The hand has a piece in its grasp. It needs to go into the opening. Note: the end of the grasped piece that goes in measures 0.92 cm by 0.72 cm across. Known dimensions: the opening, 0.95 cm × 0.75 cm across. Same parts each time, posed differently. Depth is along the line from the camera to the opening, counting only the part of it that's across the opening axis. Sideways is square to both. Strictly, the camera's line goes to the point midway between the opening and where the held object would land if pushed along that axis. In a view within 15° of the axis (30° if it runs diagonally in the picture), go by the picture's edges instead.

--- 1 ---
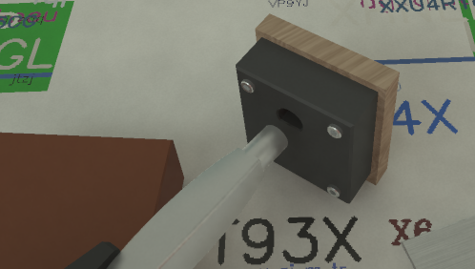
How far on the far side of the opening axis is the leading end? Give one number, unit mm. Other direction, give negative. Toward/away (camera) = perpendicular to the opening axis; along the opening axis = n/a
0

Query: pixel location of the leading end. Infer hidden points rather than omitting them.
(276, 135)

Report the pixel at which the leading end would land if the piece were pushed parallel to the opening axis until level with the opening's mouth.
(289, 120)

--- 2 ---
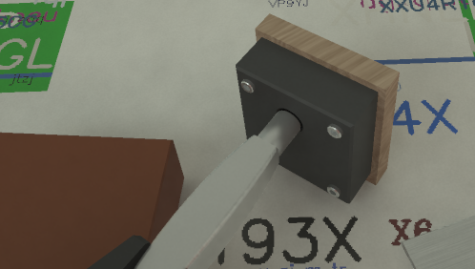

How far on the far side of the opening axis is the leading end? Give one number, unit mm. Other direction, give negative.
0

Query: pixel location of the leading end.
(289, 120)

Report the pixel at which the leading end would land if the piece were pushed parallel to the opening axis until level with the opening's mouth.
(289, 120)

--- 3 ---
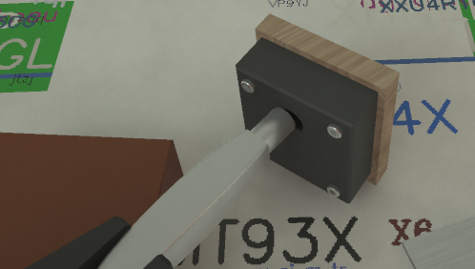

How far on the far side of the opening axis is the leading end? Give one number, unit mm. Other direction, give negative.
0

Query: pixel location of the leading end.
(284, 118)

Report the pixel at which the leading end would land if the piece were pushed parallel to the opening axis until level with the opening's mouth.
(285, 116)

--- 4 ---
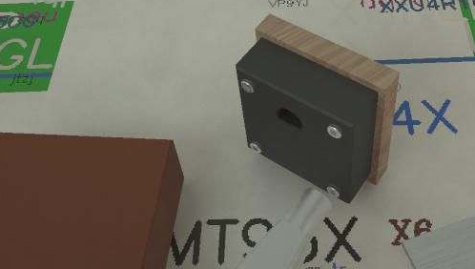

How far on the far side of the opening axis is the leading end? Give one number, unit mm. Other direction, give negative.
-9

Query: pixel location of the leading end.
(318, 198)

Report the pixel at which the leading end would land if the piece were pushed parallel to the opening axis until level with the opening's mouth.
(351, 151)

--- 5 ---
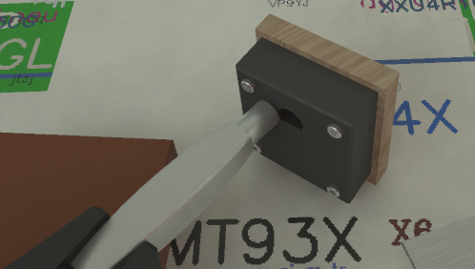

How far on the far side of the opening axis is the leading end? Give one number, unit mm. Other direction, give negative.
3

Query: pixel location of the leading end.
(269, 111)

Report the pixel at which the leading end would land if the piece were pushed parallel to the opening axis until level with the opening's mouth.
(270, 109)
